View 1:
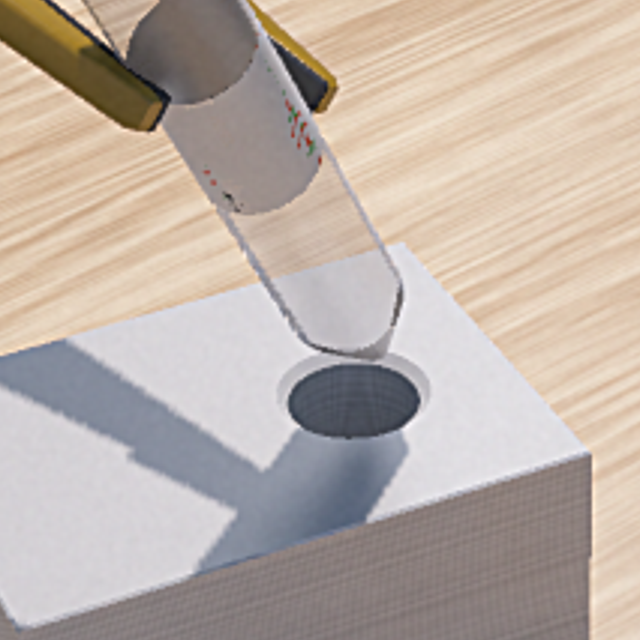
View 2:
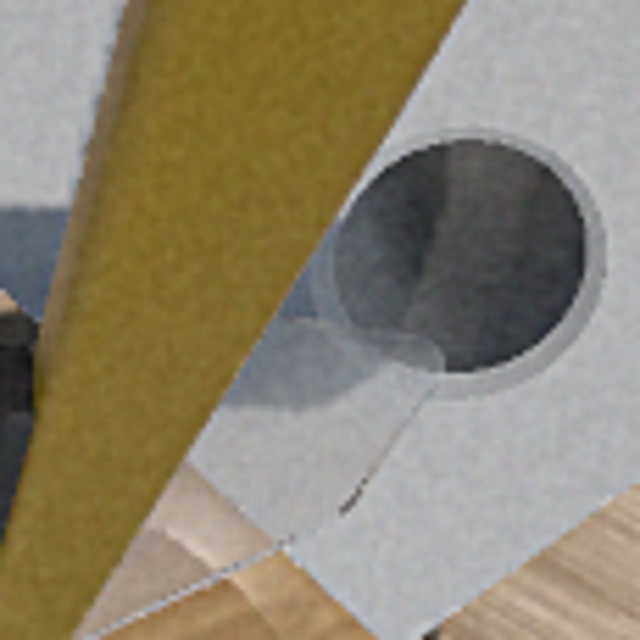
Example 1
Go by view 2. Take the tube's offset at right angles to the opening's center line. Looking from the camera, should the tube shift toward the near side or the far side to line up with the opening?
Near side

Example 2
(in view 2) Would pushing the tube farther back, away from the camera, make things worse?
Yes

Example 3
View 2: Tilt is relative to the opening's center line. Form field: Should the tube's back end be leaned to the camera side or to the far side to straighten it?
The back end should be leaned 6° to the camera side.

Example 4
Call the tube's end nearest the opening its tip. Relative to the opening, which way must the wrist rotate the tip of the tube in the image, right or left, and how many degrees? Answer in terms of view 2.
Left, 30 degrees
